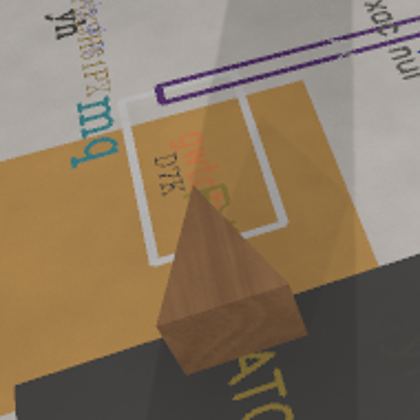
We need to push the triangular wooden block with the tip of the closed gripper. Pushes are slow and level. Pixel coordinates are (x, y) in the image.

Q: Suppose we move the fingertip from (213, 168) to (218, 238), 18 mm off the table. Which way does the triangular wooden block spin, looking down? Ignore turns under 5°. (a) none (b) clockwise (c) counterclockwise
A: c
